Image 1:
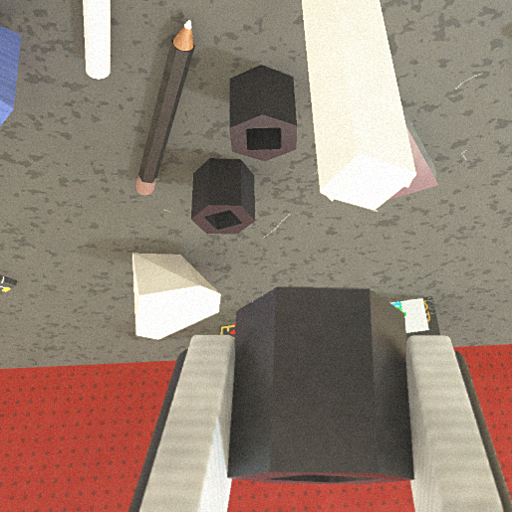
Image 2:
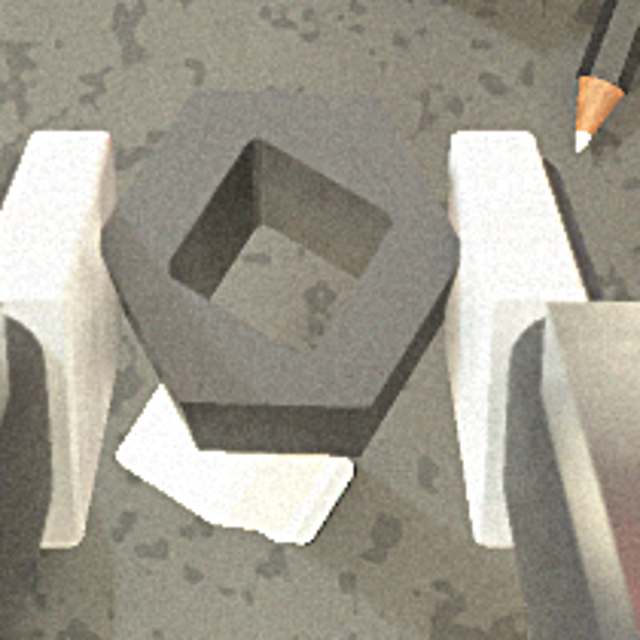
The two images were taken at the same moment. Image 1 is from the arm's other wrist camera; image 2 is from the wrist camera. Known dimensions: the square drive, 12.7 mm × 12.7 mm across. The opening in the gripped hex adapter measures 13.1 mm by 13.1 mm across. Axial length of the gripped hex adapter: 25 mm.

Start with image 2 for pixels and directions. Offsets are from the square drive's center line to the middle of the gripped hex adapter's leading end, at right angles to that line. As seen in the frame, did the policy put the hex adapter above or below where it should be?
Above
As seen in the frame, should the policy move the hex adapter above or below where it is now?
Below
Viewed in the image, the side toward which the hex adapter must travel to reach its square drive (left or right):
Left
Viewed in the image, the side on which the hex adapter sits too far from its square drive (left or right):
Right
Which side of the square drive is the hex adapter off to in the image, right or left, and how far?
Right, 10 mm
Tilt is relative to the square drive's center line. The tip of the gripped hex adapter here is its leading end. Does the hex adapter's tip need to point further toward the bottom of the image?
No
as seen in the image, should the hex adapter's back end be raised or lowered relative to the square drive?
it should be lowered.
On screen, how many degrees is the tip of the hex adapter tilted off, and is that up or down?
6°, down
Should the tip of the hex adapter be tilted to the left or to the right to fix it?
The tip should be tilted to the right.
